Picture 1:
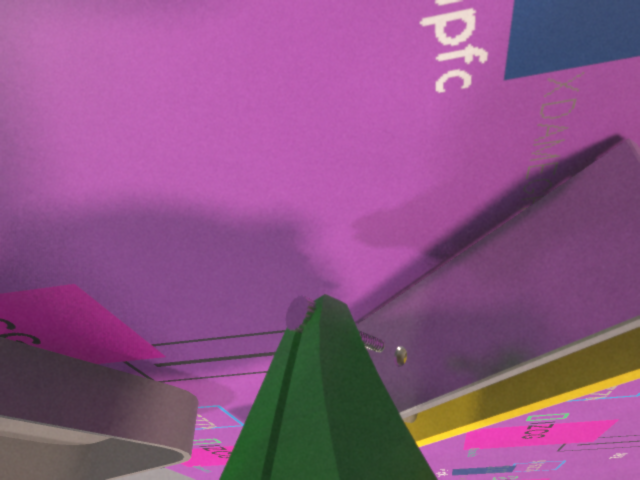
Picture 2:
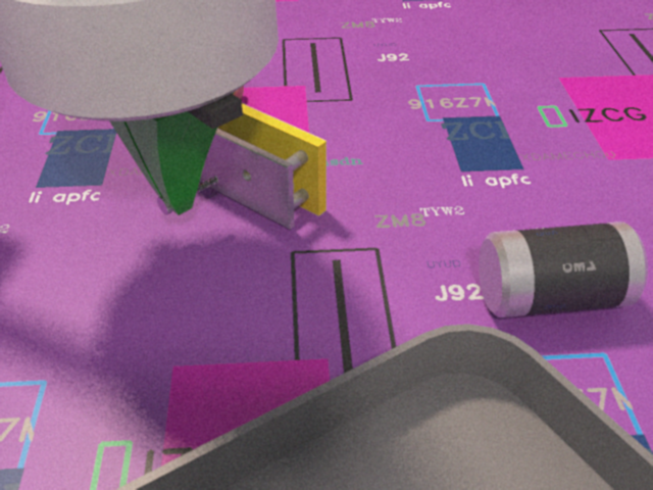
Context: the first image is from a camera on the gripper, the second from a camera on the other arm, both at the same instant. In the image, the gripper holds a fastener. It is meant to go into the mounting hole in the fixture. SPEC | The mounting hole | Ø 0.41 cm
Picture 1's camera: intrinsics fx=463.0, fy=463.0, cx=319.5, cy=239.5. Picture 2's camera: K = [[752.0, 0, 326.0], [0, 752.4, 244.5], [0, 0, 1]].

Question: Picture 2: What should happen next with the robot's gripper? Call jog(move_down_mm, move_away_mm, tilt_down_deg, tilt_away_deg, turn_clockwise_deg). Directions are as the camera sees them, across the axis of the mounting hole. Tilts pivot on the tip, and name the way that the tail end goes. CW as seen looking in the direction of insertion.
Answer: jog(5.0, -2.9, 5, -8, 0)
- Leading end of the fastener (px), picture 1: (380, 346)
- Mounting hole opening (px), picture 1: (400, 356)
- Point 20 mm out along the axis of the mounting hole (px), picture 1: (329, 340)
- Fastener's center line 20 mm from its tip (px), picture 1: (310, 318)
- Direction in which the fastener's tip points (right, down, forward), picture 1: [0.76, 0.40, 0.51]
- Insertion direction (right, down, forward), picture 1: [0.86, 0.29, 0.42]
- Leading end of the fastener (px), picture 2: (216, 179)
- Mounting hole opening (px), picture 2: (246, 175)
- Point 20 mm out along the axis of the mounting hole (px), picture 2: (208, 200)
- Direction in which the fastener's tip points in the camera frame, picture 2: [0.75, -0.46, 0.48]
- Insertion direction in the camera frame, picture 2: [0.63, -0.51, 0.59]
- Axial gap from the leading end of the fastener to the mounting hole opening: 10 mm
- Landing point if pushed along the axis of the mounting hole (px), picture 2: (235, 166)
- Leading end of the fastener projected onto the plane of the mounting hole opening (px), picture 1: (416, 354)

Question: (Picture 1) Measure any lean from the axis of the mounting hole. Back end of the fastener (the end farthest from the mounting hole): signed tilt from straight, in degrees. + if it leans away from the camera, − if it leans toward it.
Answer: -8°

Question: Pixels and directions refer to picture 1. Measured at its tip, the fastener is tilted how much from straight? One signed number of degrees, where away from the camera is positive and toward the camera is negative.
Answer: +8°
